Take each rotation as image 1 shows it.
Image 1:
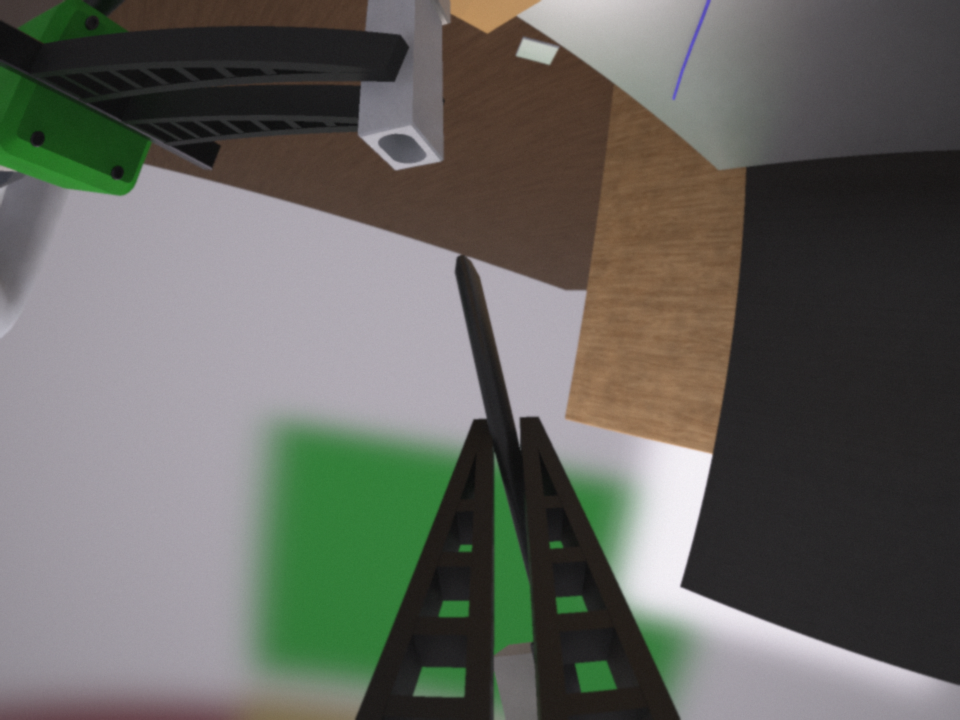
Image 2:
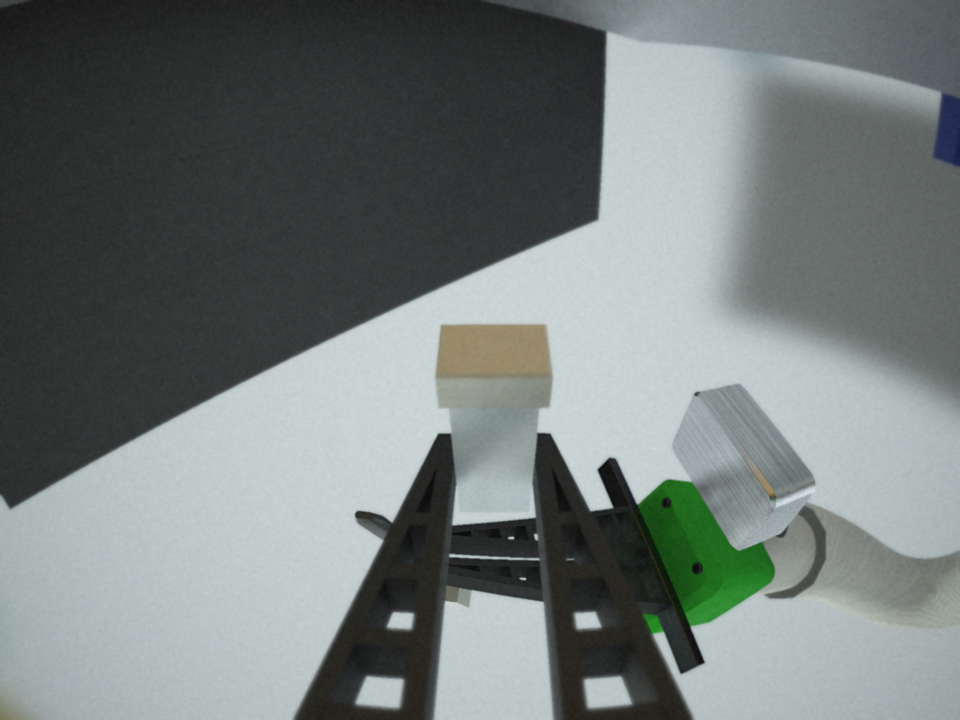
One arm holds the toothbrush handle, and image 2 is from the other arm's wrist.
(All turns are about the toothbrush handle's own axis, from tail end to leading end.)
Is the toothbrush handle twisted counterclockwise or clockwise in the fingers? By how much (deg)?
counterclockwise, 23°
